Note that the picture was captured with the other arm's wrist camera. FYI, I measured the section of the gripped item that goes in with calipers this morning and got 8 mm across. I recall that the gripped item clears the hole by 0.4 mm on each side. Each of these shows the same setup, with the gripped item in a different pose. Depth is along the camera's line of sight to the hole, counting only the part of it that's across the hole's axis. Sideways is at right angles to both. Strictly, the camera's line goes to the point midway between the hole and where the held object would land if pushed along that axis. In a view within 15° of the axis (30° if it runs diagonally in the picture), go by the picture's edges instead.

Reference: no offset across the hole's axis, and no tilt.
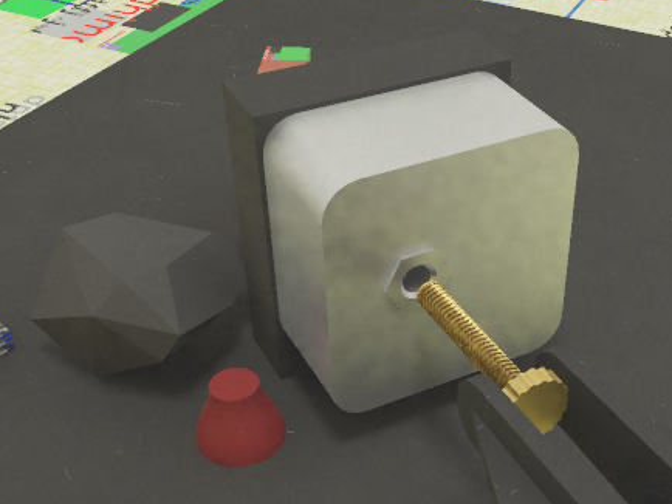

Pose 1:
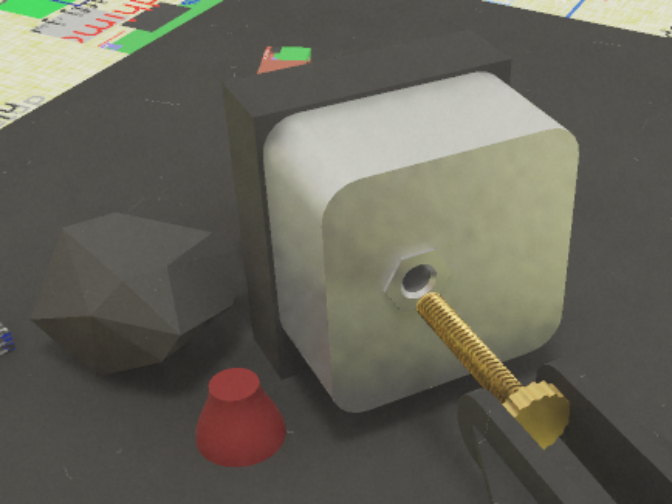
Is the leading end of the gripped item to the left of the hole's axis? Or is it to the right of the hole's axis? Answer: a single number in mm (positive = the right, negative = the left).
-2.1
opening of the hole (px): (418, 281)
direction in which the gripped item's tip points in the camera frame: [-0.50, -0.55, 0.67]
